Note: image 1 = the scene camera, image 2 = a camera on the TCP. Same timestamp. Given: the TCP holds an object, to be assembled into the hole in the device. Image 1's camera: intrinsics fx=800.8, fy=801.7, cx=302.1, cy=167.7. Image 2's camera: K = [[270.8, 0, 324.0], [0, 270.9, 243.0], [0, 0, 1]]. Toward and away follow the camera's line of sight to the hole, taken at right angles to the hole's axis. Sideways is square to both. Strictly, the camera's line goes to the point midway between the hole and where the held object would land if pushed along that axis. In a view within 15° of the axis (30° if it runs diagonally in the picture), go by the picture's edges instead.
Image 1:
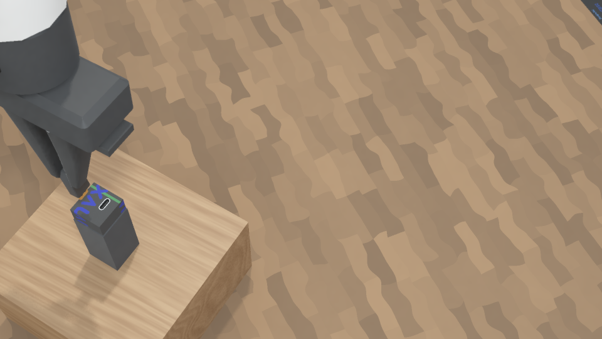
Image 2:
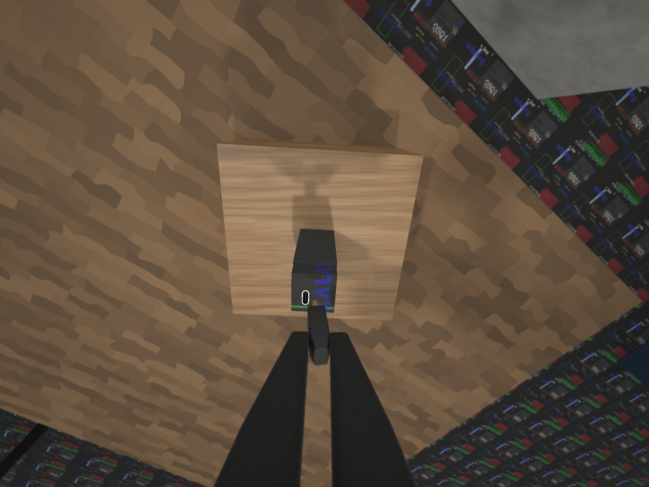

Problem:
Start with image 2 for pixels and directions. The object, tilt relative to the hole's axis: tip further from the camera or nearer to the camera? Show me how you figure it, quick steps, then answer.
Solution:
If it were straight, the object would be seen about 37° from end-on
It's seen about 35° from end-on
Its back end leans 37 - 35 = 2° nearer to the camera, so its tip points further from the camera
So: further
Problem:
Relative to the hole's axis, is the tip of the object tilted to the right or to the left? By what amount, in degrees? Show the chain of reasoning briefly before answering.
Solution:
Tip at (314, 307)
30 mm back along its center line: (320, 352)
If it were straight, that would be at (312, 354)
The difference has a component of 7.7 px to the right
At about 2.55 px/mm, that's 7.7 / 2.55 = 3.0 mm
Its back end leans asin(3.0 / 30) = 6° that way, so its tip points to the left
So: left, 6°
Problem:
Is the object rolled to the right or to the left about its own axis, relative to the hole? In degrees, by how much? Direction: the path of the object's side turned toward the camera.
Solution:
left, 2°
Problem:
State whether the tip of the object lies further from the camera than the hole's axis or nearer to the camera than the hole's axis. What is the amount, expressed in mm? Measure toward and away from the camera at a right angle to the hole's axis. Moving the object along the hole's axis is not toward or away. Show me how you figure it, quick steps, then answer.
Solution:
Image 2: tip at (314, 307), hole at (305, 297)
Image 1: tip at (83, 195), hole at (104, 204)
Let g be the gap along the axis, d the offset away from image 2's camera, and s the offset to the right in image 2
s ≈ 5.4 mm
In image 2 it looks 4.1 mm out along the axis: 0.57 g + 0.82 d - 0.02 s = 4.1
In image 1 it looks -10.2 mm across the axis (right is positive): 0.85 d - 0.52 s = -10.2
Solving: g = 19.9 mm, d = -8.7 mm
So: nearer, 8.7 mm
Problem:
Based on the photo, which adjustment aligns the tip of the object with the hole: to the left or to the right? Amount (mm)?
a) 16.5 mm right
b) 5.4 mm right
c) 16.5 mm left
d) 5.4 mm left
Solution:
d
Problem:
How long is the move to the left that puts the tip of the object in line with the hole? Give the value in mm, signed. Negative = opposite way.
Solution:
+5.4
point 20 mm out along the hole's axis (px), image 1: (98, 189)
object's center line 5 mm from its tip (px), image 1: (81, 191)
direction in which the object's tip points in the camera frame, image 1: [0.08, 0.55, 0.83]
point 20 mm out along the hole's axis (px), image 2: (303, 320)
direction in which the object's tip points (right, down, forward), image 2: [-0.11, -0.37, 0.92]
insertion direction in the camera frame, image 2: [0.00, -0.40, 0.92]
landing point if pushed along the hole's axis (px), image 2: (315, 285)
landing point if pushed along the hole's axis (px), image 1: (89, 209)
